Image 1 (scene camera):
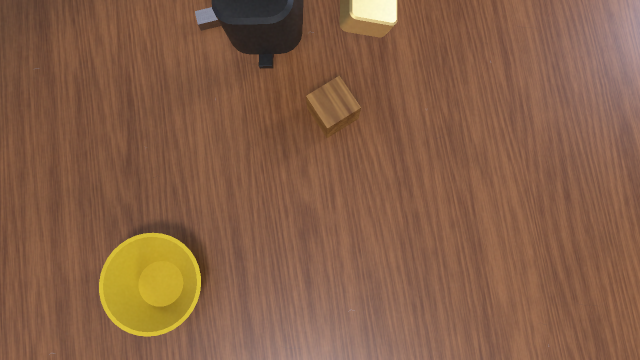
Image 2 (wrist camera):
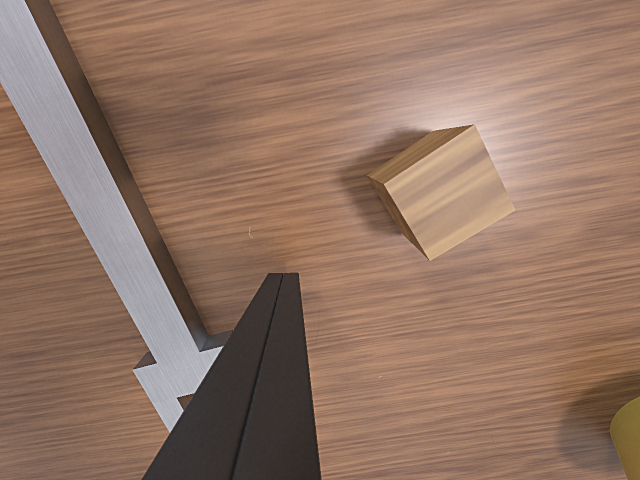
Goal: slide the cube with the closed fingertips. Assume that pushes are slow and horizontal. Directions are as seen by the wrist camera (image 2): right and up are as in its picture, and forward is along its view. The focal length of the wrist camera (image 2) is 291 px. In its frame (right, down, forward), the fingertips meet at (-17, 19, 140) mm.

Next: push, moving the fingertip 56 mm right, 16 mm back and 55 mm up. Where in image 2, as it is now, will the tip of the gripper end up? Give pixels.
(410, 157)

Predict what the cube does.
It slides, and turns clockwise by about 45° (seen from above).
